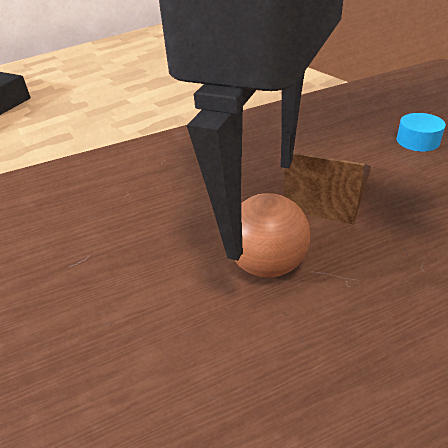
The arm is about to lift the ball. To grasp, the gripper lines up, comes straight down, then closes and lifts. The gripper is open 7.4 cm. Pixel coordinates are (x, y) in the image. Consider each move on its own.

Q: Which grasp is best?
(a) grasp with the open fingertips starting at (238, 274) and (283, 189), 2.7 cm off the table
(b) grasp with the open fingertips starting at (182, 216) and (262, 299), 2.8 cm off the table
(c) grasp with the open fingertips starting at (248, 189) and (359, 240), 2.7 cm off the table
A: (a)
